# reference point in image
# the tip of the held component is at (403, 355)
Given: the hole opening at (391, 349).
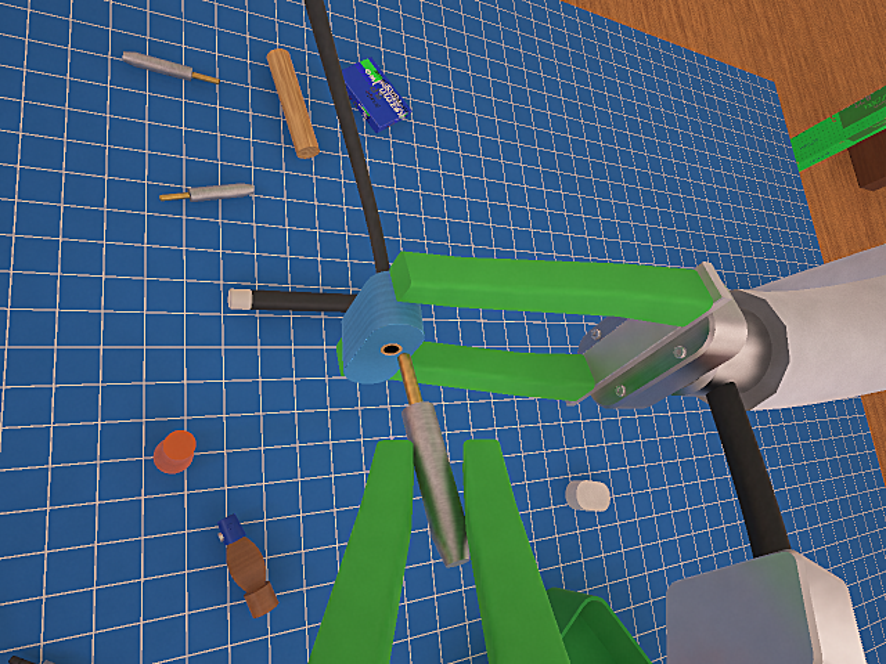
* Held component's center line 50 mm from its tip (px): (448, 525)
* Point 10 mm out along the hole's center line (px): (394, 378)
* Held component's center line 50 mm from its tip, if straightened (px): (421, 531)
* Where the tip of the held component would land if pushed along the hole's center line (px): (402, 344)
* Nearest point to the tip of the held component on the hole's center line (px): (392, 360)
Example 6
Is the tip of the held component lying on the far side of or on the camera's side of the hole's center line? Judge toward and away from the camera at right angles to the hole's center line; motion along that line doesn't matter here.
Camera's side
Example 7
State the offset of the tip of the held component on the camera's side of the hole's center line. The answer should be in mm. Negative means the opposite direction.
2.2
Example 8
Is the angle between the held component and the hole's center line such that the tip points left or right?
Left
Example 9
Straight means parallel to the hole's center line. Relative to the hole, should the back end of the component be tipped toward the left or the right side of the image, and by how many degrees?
Toward the left side, 7.5 degrees
